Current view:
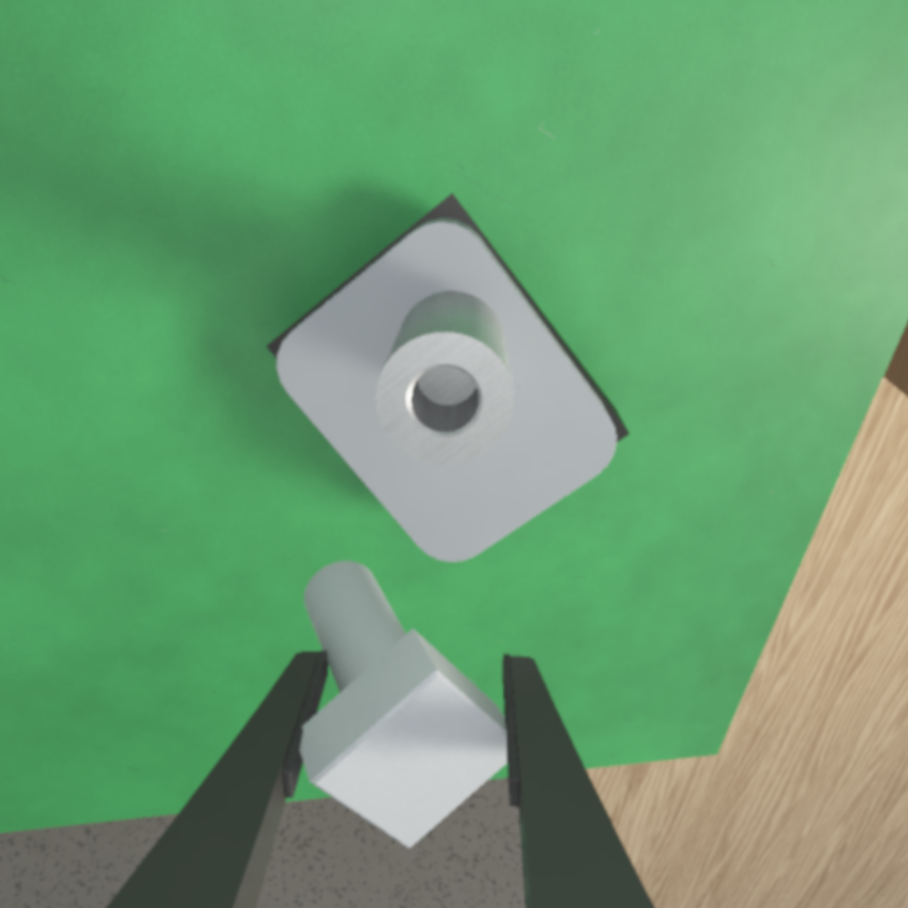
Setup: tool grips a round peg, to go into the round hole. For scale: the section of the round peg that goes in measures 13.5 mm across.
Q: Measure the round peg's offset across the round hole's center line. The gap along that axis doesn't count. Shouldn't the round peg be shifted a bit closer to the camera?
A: Yes
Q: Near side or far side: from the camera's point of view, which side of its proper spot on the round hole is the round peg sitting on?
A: Far side
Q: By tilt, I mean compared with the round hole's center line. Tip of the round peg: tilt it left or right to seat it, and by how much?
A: Right by 24°
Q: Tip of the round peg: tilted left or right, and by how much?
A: Left by 24°
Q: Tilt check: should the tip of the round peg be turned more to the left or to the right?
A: right
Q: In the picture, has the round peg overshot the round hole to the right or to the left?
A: It has overshot to the left.
